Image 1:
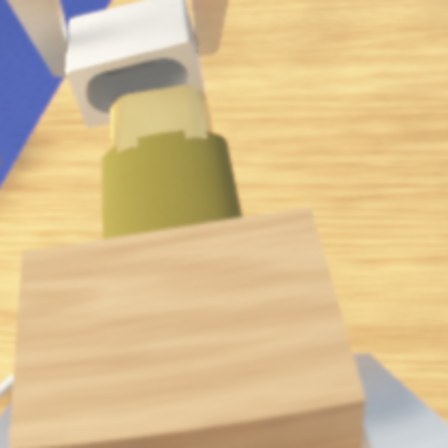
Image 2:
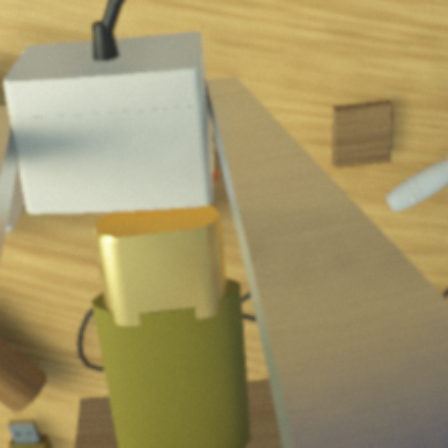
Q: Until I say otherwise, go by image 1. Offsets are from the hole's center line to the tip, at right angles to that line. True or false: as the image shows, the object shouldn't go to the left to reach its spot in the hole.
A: False
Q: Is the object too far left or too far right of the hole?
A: right
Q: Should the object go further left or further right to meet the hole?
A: left
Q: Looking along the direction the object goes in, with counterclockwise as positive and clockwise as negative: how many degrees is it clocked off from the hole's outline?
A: -6°
